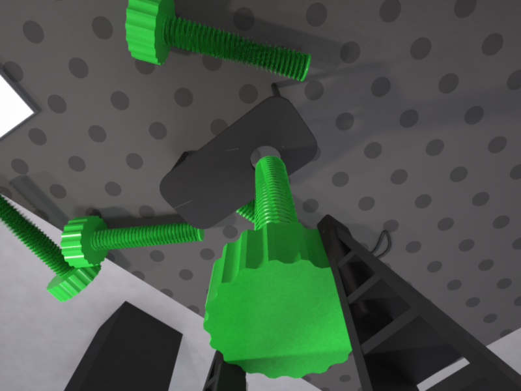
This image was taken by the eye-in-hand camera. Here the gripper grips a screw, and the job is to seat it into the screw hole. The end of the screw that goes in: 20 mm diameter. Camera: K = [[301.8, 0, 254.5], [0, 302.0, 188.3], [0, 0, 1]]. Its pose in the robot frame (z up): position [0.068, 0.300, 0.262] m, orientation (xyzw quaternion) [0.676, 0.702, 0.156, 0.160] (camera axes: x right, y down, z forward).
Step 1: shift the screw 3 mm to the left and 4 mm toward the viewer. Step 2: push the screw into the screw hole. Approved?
Yes. It's already straight, so go ahead.
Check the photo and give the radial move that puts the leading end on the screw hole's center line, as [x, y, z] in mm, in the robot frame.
[-3.2, -3.2, 0.0]
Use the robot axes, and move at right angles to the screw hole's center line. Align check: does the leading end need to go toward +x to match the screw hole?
no
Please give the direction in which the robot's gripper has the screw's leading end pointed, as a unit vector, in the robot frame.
[0.01, 0.00, -1.00]
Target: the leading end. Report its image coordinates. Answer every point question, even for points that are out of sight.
(270, 169)
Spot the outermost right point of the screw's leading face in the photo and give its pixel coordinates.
(284, 168)
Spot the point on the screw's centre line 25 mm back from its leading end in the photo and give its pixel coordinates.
(272, 185)
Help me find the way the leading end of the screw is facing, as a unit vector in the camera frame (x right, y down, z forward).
[0.01, -0.43, 0.90]
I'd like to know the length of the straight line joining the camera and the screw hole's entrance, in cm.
20.2 cm
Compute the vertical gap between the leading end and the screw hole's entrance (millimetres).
7 mm
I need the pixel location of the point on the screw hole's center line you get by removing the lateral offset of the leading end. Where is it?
(265, 164)
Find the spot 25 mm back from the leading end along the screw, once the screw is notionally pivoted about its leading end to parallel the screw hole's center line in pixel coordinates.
(271, 185)
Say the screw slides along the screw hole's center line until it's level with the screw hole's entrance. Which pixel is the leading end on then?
(270, 165)
